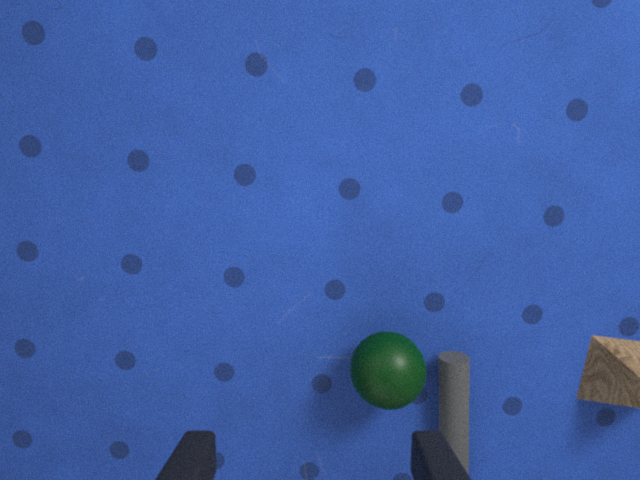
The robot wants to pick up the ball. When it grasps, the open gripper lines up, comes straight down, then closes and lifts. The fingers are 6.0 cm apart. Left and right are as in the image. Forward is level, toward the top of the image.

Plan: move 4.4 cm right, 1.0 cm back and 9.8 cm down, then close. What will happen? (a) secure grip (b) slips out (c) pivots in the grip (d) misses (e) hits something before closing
a

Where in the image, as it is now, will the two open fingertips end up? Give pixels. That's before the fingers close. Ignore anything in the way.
[340, 351] and [450, 351]

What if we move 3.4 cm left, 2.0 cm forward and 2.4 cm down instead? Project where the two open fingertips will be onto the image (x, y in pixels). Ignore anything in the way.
[132, 357] and [301, 357]

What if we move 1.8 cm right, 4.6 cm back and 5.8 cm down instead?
[287, 460] and [417, 460]

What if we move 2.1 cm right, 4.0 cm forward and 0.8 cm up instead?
[281, 337] and [499, 337]

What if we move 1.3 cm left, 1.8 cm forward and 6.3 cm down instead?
[218, 324] and [352, 324]

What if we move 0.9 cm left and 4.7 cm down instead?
[219, 379] and [363, 379]
